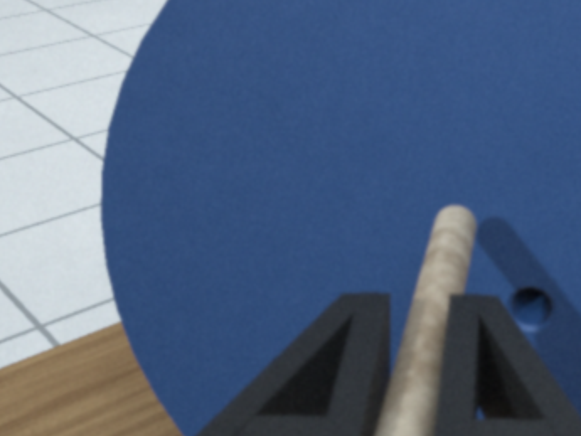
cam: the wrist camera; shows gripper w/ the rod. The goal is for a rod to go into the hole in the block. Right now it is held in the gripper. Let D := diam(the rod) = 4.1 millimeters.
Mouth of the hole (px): (531, 309)
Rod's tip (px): (455, 225)
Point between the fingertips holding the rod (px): (420, 338)
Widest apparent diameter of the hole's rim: 42 px
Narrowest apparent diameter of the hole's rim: 38 px
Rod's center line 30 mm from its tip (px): (415, 396)
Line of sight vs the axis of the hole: 31.2°
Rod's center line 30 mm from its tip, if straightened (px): (385, 419)
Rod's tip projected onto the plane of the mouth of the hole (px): (468, 191)

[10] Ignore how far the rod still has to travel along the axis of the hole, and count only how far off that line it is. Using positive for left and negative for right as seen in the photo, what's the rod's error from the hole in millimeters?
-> +9.7 mm

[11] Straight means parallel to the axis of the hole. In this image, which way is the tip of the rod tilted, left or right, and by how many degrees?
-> Left, 3.3 degrees

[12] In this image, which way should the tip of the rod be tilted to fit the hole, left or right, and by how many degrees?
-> Right, 3.3 degrees

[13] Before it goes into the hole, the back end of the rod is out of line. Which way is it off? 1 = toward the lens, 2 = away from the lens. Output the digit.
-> 1

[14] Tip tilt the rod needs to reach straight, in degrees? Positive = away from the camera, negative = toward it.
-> -4.5°

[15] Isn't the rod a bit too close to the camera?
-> Yes

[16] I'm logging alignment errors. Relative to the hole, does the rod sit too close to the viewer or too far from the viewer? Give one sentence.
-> It sits too close to the viewer.
